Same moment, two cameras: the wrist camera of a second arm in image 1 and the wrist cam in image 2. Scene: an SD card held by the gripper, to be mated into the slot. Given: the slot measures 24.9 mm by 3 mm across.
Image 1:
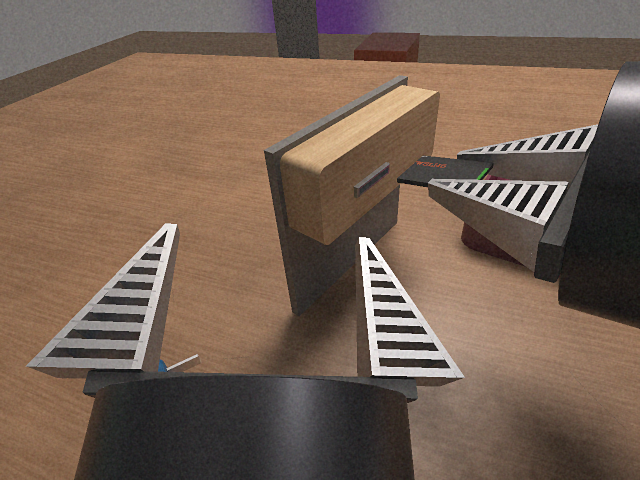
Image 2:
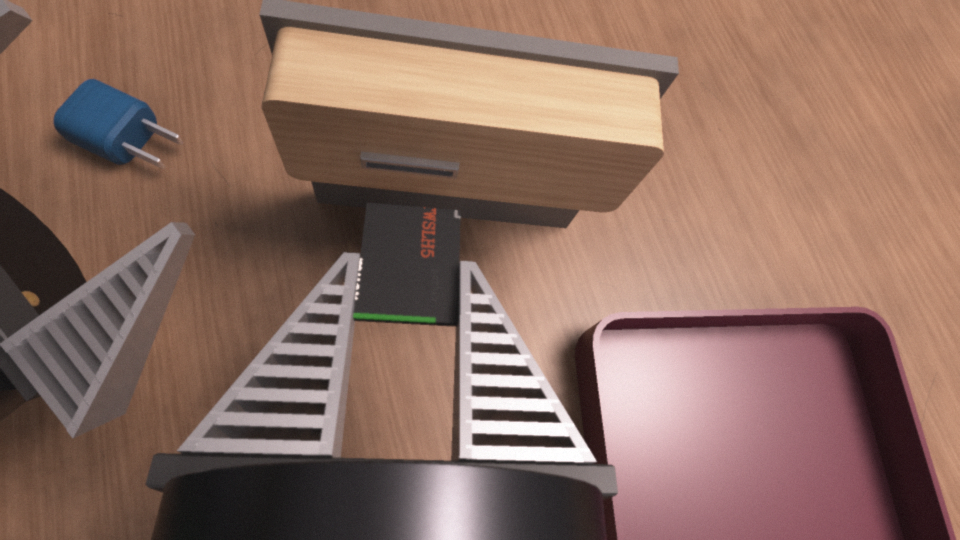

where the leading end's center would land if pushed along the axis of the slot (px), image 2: [419, 150]
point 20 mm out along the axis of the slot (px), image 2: [403, 233]
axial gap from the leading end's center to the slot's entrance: 17.2 mm
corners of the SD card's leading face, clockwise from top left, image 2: [366, 202], [460, 209], [459, 214], [367, 206]
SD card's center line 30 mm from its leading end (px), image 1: [477, 177]
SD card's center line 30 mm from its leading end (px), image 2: [406, 314]
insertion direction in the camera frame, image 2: [0.05, -0.94, 0.34]
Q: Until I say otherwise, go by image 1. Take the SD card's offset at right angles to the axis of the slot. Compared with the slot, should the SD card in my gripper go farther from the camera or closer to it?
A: It should go farther from the camera.
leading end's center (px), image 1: [410, 168]
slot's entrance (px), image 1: [374, 180]
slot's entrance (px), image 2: [409, 169]
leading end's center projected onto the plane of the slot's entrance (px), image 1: [377, 158]
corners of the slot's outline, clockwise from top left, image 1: [359, 189], [388, 166], [388, 172], [359, 194]
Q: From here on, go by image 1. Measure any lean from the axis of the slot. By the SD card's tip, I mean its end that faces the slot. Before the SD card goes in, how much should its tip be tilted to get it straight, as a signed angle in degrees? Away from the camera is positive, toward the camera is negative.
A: -4°
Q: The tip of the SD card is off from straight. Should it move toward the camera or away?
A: toward
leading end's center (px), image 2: [414, 208]
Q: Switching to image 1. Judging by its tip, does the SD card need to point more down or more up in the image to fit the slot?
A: up
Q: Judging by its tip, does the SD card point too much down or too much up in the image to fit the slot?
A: down
